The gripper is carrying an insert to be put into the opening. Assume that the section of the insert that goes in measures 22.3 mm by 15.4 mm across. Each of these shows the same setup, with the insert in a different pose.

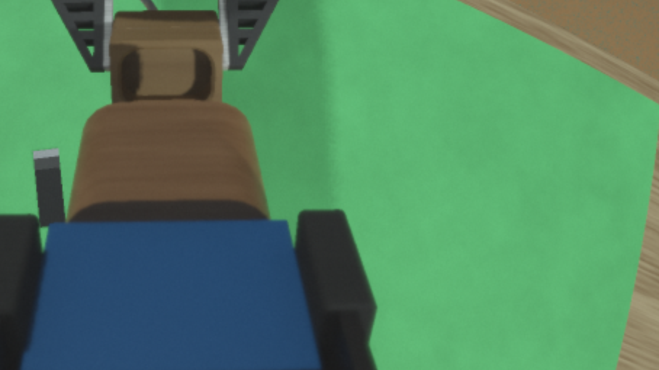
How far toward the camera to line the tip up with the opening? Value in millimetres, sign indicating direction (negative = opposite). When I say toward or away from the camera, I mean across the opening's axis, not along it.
0.0

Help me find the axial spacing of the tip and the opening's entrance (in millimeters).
26.8

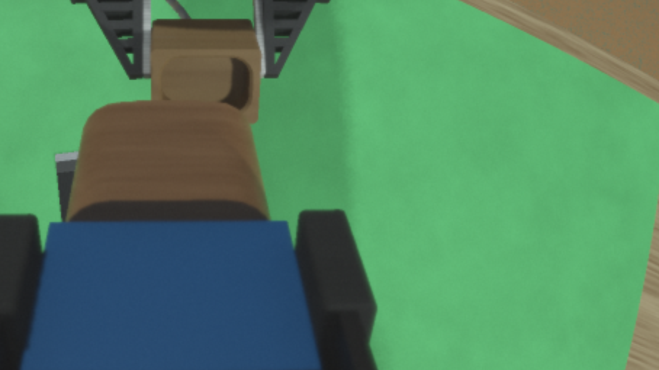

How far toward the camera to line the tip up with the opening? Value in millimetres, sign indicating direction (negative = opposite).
-4.5

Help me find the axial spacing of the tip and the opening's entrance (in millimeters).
29.9

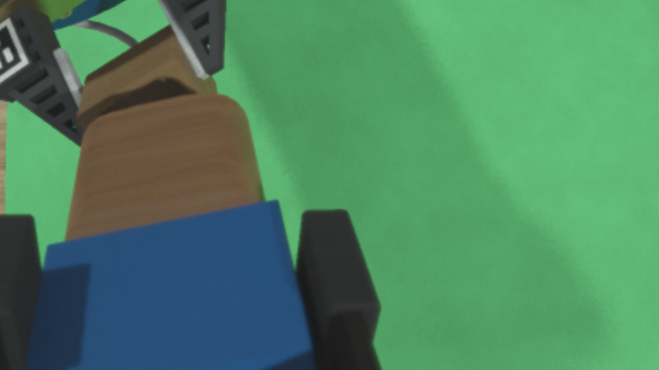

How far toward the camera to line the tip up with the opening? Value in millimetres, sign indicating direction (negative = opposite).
-3.1

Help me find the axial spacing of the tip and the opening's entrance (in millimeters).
8.7

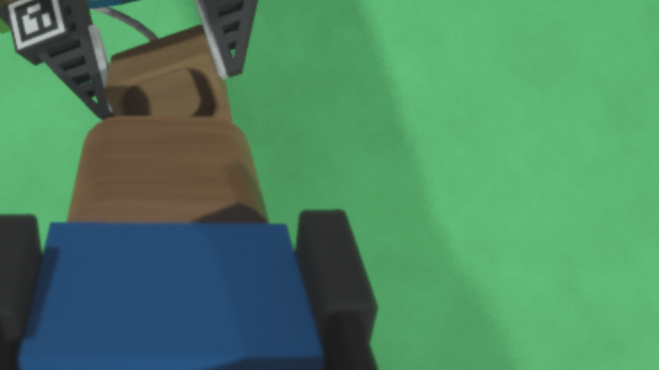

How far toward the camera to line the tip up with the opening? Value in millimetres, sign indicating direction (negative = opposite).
-2.3

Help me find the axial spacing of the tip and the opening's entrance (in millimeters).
26.8

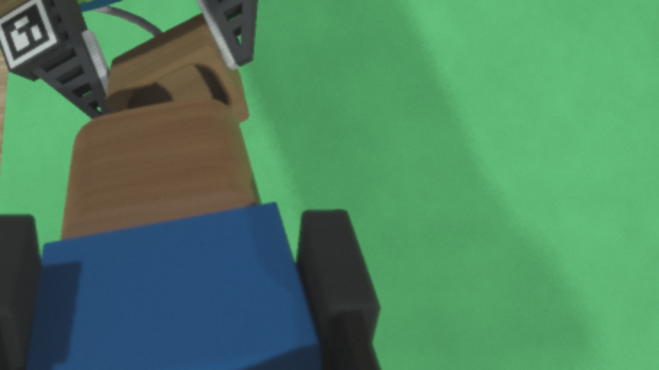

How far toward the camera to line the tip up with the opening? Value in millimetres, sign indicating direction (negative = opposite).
0.5

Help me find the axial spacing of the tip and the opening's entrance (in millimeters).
11.7

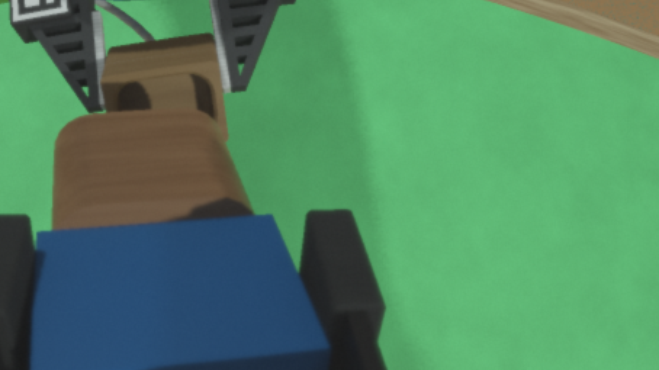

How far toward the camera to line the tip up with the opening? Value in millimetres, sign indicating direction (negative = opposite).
1.5

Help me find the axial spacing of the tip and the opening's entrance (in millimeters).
14.6

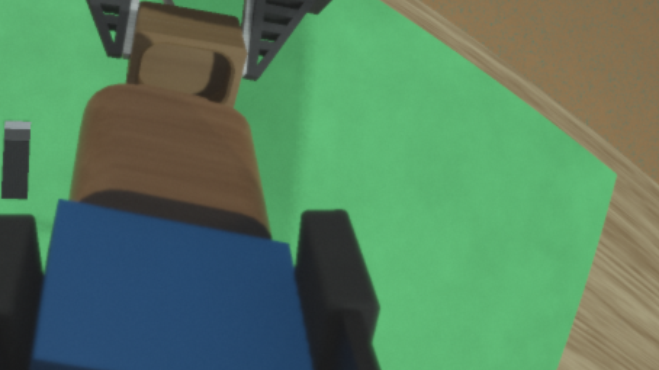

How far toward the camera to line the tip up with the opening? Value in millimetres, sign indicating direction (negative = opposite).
-2.9

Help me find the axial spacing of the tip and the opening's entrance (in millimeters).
26.9

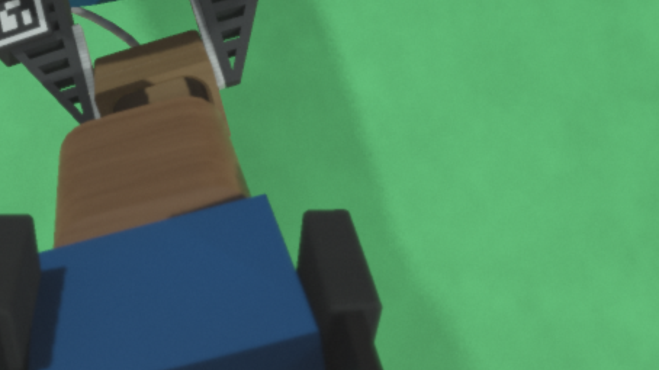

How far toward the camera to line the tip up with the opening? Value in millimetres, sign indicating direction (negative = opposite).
-1.4

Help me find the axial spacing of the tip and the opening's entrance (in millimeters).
10.5
